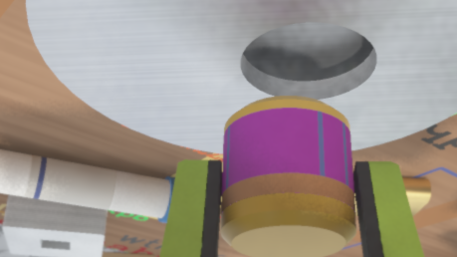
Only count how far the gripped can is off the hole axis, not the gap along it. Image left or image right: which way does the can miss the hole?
Image left
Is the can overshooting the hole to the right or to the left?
left
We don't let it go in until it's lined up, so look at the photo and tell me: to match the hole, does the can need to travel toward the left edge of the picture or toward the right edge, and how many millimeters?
Toward the right edge, 5 mm
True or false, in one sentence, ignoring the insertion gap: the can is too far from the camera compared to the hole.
True, it is too far from the camera.
